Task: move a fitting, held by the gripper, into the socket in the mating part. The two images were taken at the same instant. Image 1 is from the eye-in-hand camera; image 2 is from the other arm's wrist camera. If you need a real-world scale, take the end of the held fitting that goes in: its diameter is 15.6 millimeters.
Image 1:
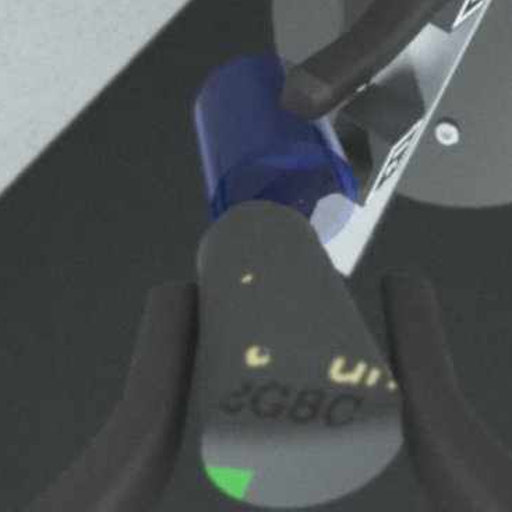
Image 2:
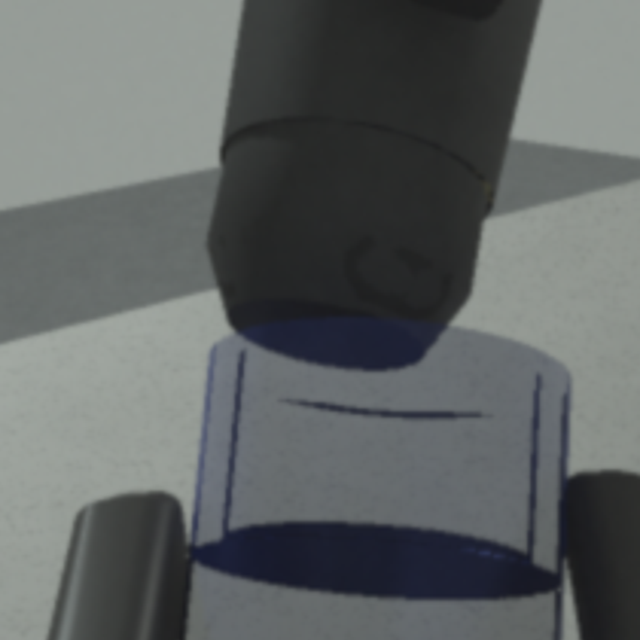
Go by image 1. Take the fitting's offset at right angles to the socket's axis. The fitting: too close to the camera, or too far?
Too far
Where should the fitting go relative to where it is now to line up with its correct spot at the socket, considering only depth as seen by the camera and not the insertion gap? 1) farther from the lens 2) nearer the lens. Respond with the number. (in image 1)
2
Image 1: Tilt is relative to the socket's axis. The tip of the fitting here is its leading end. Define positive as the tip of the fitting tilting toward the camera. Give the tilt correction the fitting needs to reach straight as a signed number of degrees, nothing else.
6.2
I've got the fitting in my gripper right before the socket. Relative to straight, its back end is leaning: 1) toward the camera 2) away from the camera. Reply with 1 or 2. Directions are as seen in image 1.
1
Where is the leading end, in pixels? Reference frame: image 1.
[254, 237]
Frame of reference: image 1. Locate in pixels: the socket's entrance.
[285, 203]
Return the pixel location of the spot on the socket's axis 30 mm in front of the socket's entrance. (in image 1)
[339, 386]
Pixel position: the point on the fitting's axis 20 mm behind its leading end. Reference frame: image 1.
[281, 341]
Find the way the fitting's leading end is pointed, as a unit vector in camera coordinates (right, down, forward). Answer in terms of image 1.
[-0.15, -0.49, 0.86]
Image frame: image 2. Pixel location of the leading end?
[325, 336]
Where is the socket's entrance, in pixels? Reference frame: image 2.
[388, 373]
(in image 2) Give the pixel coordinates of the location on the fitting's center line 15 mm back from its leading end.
[371, 102]
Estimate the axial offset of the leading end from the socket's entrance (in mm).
2.9
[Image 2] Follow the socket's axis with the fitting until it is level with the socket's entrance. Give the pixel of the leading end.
[321, 386]
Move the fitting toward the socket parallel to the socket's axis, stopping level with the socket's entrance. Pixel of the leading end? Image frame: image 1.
[251, 223]
